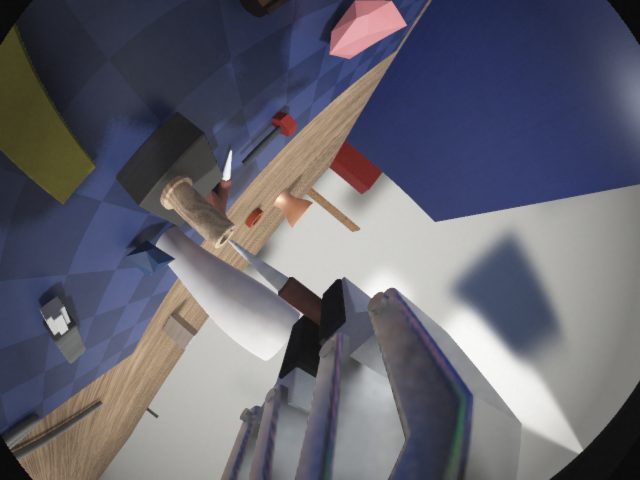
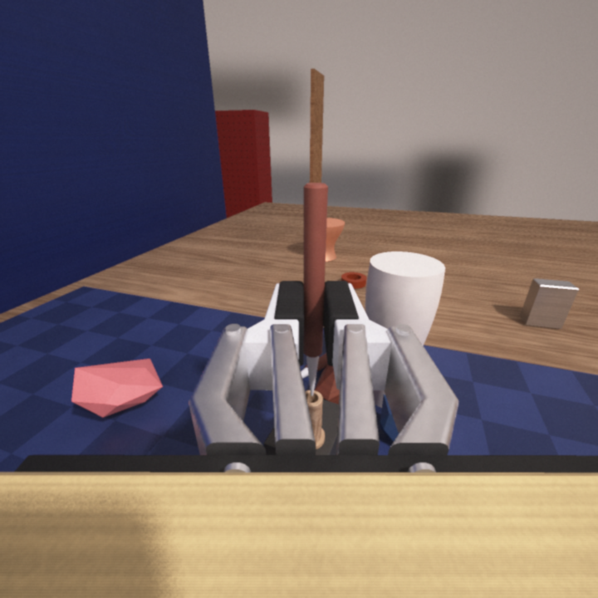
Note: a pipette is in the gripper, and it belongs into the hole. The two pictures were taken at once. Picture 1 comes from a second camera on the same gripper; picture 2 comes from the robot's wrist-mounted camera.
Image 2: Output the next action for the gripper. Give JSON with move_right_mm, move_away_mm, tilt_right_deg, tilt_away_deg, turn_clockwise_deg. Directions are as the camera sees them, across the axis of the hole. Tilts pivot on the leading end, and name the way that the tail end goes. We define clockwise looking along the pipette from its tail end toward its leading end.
{"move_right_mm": -0.2, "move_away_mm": -0.3, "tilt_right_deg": 0, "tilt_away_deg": 0, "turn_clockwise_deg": 0}
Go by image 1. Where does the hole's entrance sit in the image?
[226, 237]
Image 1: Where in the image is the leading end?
[229, 239]
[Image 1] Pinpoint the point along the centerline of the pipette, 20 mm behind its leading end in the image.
[270, 274]
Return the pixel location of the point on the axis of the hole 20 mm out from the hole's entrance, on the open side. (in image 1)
[267, 271]
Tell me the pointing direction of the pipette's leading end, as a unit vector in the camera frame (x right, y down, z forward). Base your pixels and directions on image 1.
[-0.77, -0.63, -0.09]
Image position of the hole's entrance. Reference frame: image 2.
[311, 397]
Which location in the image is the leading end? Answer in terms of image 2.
[311, 395]
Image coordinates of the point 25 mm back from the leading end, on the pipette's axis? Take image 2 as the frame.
[312, 355]
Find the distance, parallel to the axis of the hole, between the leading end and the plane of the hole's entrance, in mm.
1 mm
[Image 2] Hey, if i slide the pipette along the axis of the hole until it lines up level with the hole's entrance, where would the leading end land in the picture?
[311, 397]
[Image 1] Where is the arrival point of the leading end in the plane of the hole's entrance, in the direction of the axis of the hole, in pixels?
[226, 237]
